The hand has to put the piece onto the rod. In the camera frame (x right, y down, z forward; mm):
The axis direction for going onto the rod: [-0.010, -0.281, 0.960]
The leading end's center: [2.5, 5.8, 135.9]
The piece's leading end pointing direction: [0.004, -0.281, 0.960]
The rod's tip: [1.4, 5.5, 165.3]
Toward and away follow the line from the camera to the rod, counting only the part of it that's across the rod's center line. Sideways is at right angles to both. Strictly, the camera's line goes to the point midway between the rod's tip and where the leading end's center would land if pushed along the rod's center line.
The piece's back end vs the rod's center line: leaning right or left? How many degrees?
Left, 1°

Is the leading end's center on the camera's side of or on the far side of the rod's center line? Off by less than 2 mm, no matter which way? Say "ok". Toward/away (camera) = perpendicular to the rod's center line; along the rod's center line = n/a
Camera's side

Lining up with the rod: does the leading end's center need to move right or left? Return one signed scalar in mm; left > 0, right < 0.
1.4
